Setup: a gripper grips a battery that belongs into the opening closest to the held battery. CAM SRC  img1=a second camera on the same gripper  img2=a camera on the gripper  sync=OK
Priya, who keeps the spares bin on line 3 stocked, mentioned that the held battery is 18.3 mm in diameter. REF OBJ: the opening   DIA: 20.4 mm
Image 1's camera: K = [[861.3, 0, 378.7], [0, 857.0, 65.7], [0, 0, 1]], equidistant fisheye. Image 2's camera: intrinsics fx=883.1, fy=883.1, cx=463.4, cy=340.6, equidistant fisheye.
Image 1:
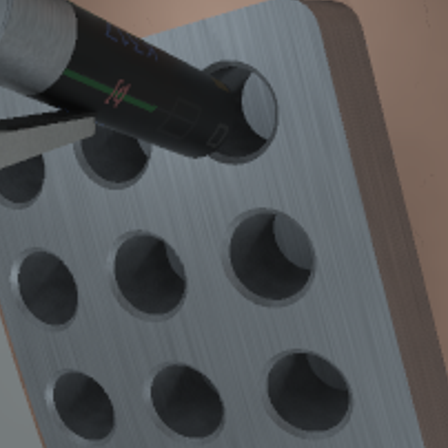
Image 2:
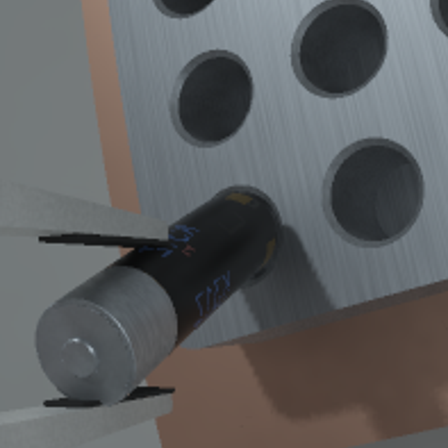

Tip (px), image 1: (201, 117)
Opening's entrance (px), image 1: (230, 112)
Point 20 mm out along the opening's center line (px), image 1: (185, 122)
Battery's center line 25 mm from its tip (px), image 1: (127, 85)
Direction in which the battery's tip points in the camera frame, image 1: [0.40, 0.30, 0.87]
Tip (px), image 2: (238, 232)
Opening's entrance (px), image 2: (237, 236)
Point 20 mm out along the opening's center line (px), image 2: (186, 231)
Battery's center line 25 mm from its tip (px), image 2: (189, 269)
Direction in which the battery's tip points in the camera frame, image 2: [0.14, -0.39, 0.91]
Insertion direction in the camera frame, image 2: [0.29, -0.05, 0.95]
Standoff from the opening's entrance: 6.3 mm
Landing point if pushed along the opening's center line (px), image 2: (252, 233)
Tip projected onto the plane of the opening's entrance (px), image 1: (214, 114)
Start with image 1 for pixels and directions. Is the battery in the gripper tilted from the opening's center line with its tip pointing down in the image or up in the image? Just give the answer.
Down
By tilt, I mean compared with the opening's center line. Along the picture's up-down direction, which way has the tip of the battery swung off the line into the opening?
Downward
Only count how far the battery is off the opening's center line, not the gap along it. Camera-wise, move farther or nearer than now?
Nearer
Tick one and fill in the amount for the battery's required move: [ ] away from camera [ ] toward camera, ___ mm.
Toward camera, 4.0 mm
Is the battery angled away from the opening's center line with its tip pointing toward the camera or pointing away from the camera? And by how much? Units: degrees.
Toward, 3 deg
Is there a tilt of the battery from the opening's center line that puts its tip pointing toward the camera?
Yes
